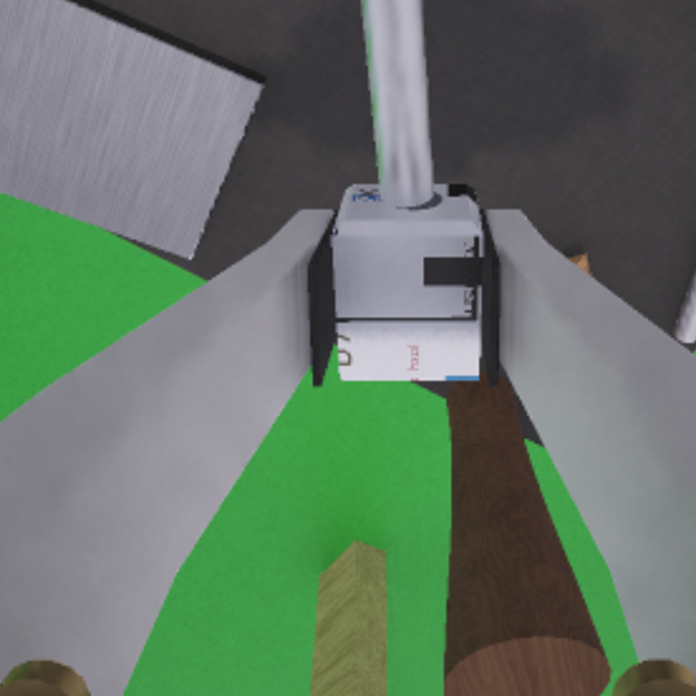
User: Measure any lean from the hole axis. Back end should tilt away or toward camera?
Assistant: away
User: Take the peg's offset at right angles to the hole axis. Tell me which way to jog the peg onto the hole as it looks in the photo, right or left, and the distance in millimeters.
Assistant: Right, 1.6 millimeters
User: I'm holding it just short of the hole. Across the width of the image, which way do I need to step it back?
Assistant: To the right.
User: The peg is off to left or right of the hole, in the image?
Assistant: Left
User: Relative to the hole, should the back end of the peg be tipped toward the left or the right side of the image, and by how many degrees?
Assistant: Toward the right side, 3 degrees
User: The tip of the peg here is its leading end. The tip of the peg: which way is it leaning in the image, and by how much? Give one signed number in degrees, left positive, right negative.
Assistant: -3°
